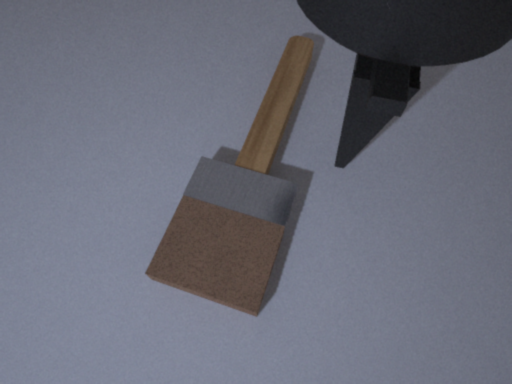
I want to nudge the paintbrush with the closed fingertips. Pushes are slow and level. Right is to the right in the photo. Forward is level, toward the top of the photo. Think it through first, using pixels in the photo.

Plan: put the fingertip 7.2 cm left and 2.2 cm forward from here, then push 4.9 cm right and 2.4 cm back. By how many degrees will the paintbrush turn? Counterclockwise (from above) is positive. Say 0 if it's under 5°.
Center of mass: (248, 177)
Path: (219, 130) to (300, 164)
Looking along the push, its line passes 2.1 cm left of the center of mass.
Pushing on the left turns it clockwise.
Answer: -28
